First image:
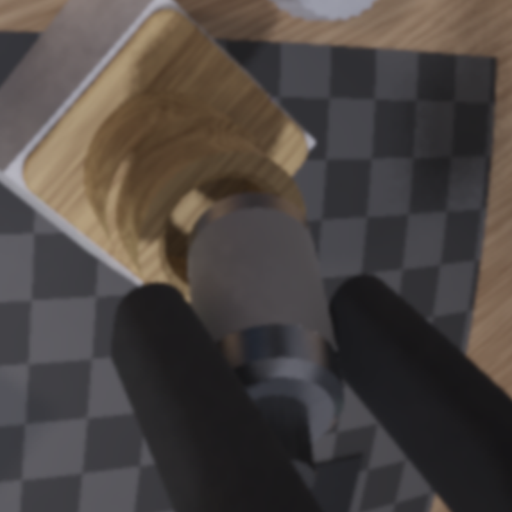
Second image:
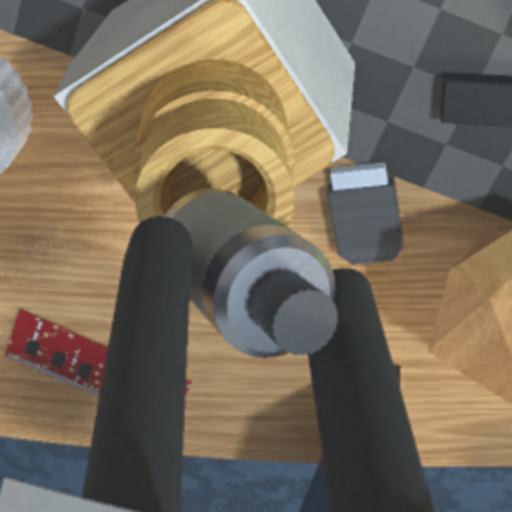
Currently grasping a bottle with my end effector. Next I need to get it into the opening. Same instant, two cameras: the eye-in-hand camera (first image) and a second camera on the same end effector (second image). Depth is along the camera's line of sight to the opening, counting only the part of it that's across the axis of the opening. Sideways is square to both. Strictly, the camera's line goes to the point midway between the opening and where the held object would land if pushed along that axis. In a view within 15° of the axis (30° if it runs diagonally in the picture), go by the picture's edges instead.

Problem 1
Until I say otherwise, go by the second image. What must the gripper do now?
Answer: Swing the bottle's back end 18° to the left and 13° further from the camera, pivoting on its leading end. Shift the bottle 1.9 mm to the right and 4.2 mm nearer to the camera. Then push it straight in.
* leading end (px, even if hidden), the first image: [248, 236]
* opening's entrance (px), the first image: [225, 239]
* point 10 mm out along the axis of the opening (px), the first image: [242, 258]
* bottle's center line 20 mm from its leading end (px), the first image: [257, 307]
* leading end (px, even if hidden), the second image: [206, 237]
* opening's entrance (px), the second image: [214, 202]
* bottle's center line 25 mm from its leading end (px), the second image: [242, 269]
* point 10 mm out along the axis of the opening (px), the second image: [214, 221]
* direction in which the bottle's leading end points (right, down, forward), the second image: [-0.28, -0.12, 0.95]
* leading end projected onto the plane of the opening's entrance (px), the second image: [206, 217]
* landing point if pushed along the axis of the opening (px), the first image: [230, 218]
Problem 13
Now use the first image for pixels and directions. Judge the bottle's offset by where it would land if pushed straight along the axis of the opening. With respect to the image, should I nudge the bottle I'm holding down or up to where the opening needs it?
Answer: down
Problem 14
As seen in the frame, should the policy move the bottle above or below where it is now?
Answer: Below
